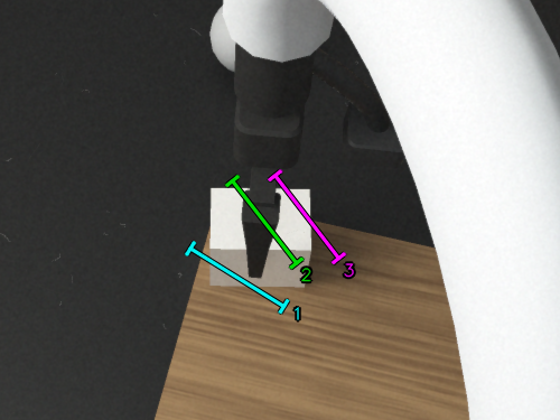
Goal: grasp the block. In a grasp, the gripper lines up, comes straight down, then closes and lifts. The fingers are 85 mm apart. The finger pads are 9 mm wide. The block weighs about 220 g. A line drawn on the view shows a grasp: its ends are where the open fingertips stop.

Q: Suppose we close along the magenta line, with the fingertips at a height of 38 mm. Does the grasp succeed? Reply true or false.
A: false
